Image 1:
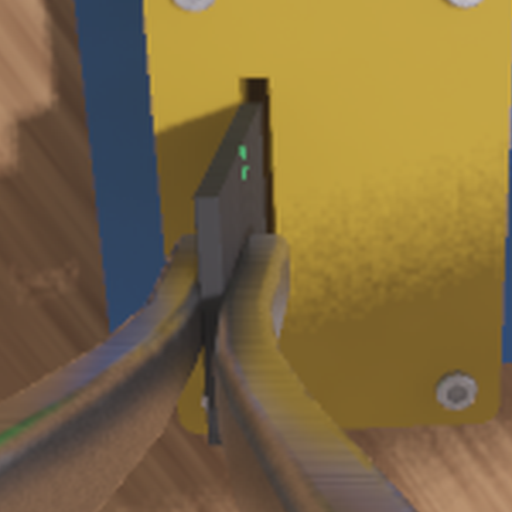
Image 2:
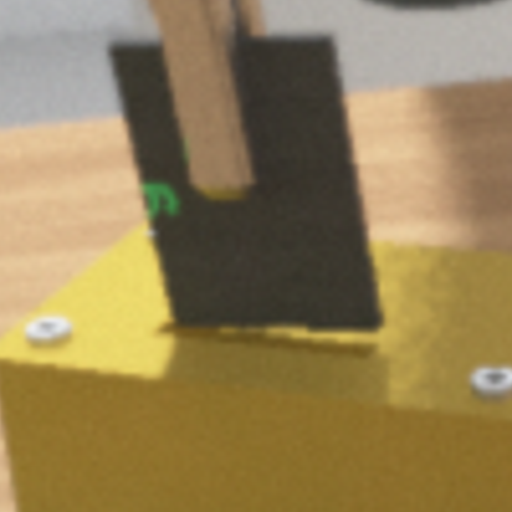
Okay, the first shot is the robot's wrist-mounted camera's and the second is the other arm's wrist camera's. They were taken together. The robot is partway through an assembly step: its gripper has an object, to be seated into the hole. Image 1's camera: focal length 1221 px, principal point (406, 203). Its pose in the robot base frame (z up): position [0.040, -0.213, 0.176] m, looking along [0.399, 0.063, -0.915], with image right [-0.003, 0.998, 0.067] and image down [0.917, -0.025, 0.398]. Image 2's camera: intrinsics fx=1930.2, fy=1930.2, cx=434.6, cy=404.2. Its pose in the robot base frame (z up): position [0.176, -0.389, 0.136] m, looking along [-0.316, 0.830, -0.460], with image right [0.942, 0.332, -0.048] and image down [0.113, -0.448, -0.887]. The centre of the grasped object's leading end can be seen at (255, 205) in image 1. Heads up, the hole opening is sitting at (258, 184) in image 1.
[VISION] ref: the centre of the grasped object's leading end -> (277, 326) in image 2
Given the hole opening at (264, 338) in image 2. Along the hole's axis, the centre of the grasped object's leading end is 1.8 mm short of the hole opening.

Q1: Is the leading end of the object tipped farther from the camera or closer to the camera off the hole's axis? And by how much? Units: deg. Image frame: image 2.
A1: farther, 2°
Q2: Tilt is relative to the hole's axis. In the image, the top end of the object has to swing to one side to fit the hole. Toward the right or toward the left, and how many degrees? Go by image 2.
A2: Toward the right, 6°
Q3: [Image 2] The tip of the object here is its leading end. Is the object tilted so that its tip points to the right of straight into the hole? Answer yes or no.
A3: yes
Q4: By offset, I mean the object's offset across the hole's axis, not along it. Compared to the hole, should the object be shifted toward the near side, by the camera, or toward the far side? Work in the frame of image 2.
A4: Toward the far side, 1.1 mm.
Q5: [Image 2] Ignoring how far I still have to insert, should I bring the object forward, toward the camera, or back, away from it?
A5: I should bring it back.
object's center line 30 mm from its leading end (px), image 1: (216, 316)
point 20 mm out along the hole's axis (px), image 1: (249, 262)
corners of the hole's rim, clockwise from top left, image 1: (238, 79), (267, 78), (277, 282), (250, 283)
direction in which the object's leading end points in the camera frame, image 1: [0.00, -0.33, 0.94]
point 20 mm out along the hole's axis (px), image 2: (246, 162)
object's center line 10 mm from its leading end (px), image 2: (259, 241)
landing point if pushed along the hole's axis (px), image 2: (278, 341)
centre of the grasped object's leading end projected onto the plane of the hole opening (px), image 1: (256, 199)
